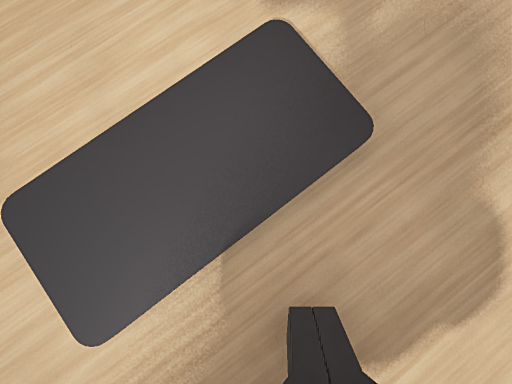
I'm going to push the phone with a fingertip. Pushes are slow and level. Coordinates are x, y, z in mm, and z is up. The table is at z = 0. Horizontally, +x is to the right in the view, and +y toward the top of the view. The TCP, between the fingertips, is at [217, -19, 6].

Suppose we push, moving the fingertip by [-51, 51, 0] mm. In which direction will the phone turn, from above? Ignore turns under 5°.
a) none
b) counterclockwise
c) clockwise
c

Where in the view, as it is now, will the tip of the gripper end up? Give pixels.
[197, 206]

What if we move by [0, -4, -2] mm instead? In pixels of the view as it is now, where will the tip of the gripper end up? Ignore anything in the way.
[309, 331]
